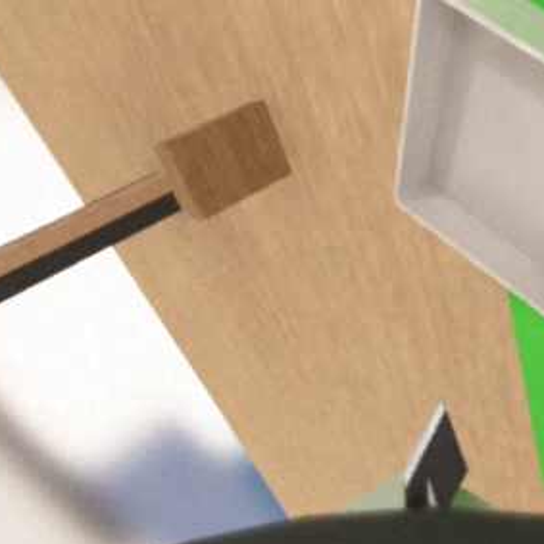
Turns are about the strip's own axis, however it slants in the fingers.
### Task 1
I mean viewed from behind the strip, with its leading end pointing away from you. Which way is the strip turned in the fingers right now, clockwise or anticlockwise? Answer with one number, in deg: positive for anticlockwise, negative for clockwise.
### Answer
-25
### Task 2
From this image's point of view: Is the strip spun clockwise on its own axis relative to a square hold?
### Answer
yes
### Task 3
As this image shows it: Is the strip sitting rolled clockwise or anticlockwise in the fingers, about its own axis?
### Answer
clockwise
